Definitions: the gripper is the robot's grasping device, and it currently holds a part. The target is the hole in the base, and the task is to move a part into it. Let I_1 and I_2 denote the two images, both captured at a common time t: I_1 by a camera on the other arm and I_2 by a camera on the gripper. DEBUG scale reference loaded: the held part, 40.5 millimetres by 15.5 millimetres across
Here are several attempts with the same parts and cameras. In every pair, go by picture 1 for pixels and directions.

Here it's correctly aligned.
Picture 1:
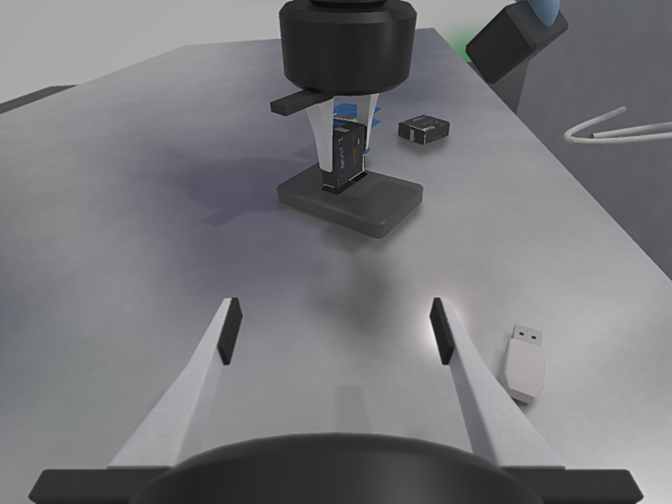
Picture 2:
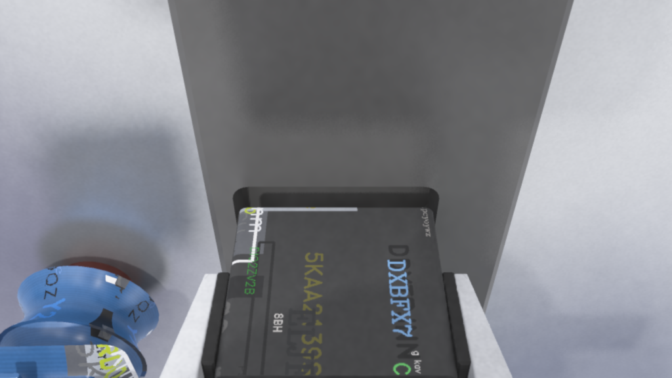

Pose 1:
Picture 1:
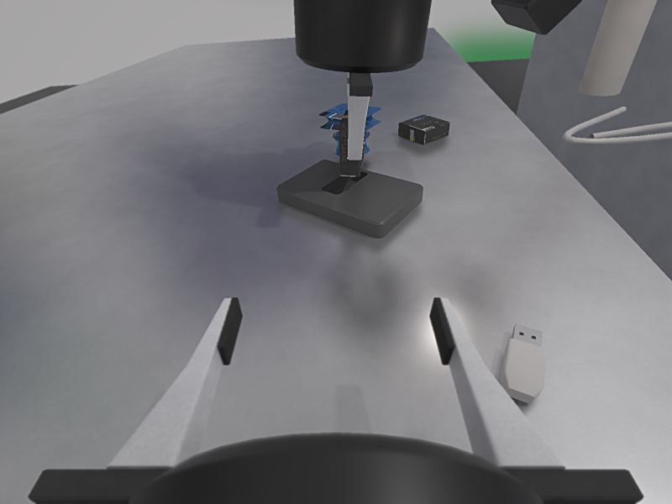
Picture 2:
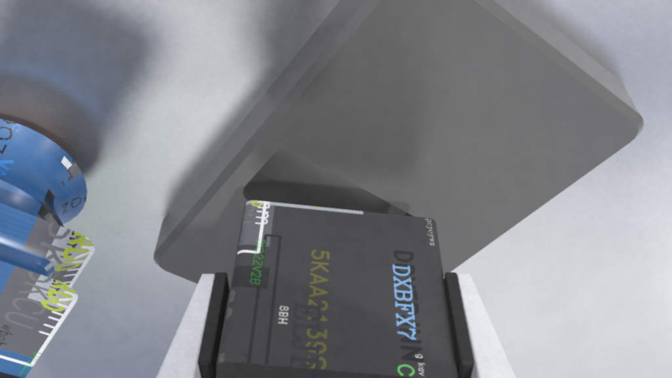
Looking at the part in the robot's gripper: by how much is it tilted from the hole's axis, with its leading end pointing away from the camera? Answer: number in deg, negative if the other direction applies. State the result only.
-1

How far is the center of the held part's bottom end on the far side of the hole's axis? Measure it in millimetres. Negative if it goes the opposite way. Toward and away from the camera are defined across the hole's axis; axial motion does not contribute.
-0.2

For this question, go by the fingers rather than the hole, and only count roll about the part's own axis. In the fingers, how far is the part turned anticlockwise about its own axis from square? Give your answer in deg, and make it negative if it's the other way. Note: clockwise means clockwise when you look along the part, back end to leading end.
-7

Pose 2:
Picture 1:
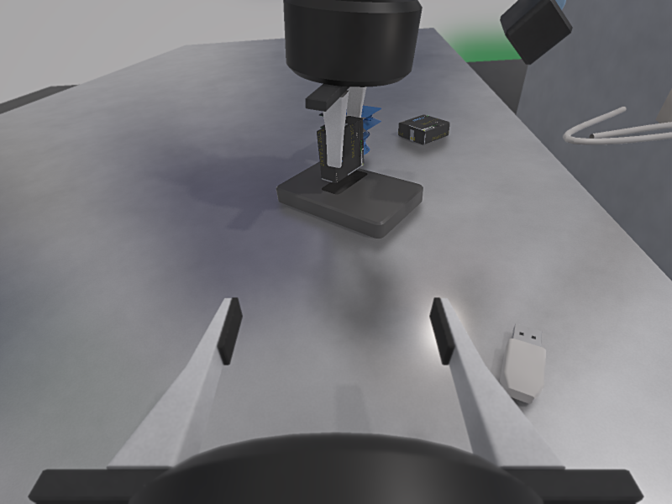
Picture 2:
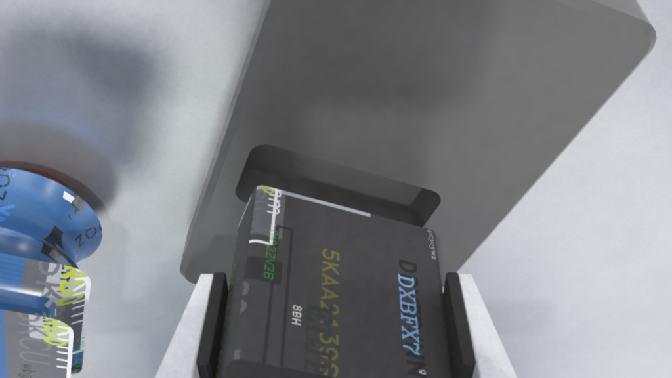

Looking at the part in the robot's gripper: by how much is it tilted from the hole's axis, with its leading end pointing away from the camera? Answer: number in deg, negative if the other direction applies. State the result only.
0

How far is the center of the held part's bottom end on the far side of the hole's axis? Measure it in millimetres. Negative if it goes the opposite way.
0.4

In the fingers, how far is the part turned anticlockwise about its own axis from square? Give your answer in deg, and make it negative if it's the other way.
-21

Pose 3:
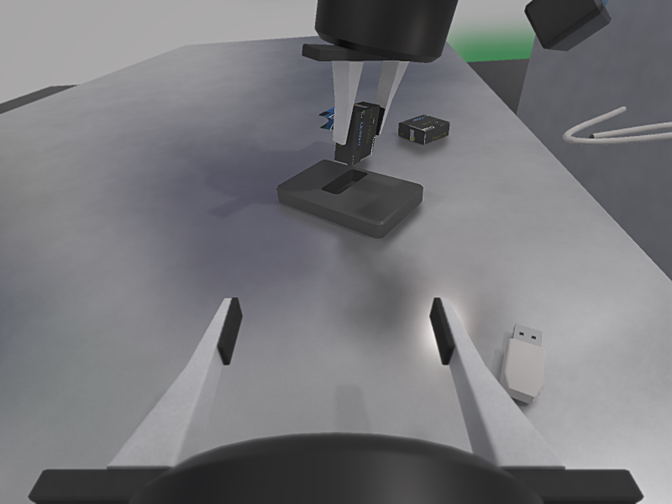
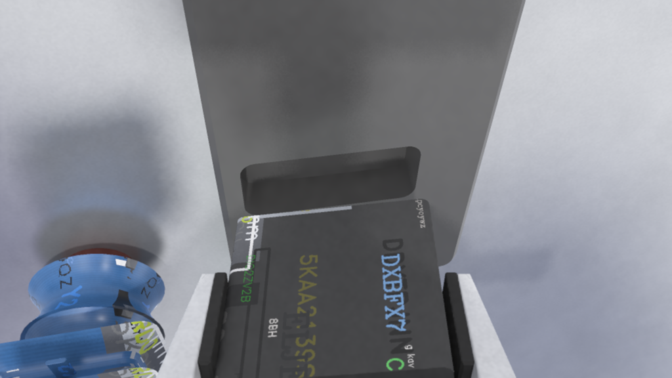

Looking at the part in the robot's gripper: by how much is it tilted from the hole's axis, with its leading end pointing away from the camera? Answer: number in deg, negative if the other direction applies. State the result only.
-5

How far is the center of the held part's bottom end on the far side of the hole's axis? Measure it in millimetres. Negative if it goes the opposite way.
-2.8

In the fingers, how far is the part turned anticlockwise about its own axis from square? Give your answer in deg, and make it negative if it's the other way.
8
